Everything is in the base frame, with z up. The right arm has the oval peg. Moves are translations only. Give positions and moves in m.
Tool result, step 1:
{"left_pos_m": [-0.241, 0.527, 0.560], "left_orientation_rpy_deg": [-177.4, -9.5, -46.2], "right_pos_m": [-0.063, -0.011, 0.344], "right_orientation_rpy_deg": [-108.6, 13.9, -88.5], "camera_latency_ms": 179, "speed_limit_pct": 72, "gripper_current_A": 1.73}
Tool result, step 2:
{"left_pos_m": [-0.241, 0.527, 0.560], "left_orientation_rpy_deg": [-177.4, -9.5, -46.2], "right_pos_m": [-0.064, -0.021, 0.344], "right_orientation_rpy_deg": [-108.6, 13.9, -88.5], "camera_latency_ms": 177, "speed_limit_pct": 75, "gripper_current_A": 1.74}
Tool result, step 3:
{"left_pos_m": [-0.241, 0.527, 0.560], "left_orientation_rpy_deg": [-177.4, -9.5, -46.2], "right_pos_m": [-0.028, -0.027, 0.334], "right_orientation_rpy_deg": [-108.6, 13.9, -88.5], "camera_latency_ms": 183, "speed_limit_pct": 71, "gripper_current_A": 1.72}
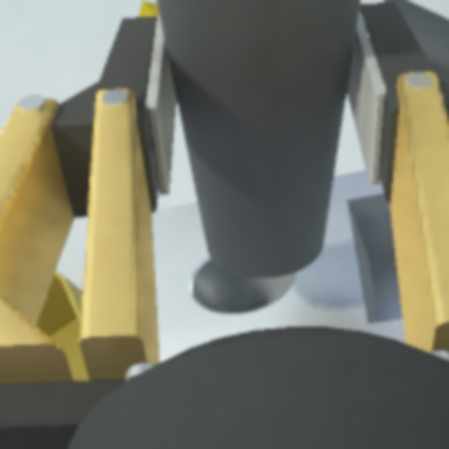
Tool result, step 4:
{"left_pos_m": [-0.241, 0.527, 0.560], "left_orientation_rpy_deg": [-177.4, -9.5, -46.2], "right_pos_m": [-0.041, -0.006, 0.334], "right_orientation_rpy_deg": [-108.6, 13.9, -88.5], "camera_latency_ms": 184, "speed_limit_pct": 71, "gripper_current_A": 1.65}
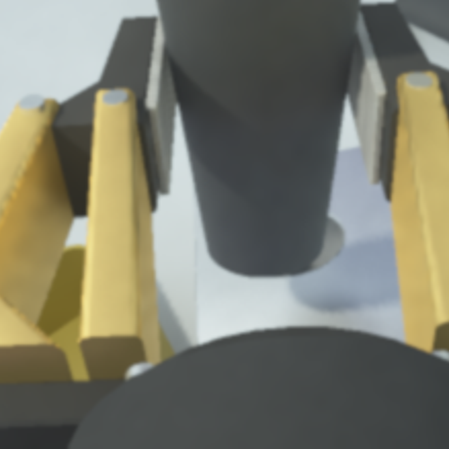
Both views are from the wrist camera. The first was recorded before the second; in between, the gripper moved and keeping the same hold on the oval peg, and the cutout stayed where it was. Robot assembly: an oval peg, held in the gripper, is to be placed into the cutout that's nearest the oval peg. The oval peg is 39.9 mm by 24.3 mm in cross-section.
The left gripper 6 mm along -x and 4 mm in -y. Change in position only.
[-0.006, -0.004, 0.000]
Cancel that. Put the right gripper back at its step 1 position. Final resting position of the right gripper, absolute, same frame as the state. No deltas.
[-0.063, -0.011, 0.344]
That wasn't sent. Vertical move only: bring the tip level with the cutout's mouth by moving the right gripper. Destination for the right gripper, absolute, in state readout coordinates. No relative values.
[-0.041, -0.006, 0.285]
